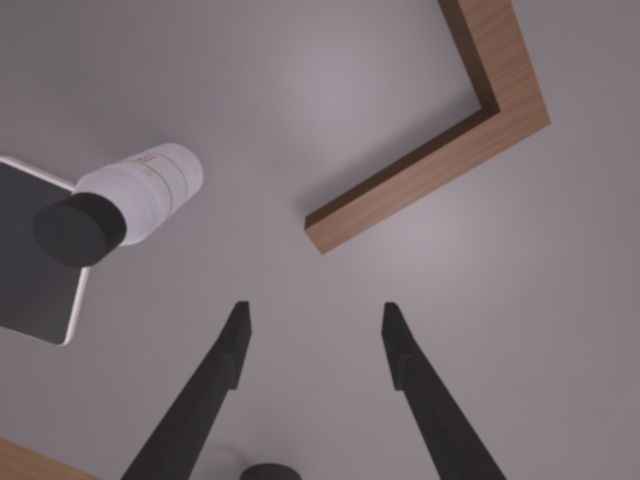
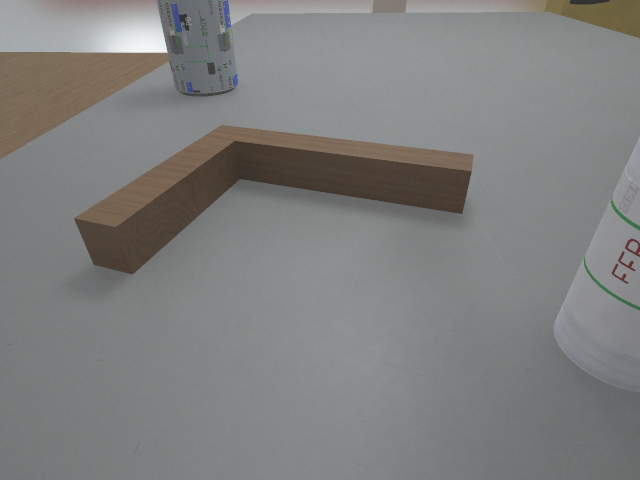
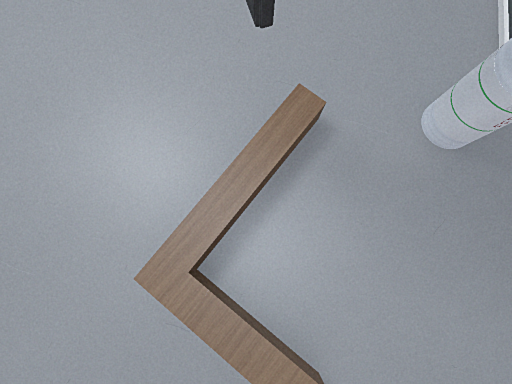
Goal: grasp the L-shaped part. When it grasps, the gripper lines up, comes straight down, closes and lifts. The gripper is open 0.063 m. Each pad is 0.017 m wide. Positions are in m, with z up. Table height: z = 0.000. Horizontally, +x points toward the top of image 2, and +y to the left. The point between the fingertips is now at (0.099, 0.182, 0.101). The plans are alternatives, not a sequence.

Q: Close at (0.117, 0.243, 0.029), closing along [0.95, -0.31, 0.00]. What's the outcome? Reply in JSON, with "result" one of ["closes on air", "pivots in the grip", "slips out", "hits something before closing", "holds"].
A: {"result": "closes on air"}

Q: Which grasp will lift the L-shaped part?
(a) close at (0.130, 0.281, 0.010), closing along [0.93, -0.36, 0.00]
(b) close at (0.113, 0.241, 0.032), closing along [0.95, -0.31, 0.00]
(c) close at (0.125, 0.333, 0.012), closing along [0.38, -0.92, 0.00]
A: (a)

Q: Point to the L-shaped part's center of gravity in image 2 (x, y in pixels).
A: (274, 175)

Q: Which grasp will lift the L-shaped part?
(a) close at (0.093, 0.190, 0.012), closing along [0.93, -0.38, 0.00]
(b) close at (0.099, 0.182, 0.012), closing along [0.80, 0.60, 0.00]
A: (a)

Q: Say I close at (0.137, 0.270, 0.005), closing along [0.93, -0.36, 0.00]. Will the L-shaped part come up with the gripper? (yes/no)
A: yes

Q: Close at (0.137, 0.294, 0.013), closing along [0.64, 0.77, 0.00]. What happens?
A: A finger hits the L-shaped part on the way in.

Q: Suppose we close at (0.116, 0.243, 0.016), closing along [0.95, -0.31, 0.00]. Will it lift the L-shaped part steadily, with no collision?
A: Yes

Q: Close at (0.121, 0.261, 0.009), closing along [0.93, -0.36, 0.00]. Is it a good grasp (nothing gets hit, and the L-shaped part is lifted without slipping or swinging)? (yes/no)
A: yes

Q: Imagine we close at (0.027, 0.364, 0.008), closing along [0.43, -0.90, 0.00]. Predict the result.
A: A finger catches its edge, and pushes it aside.

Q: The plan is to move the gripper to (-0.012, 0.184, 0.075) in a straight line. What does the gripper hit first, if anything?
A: The bottle
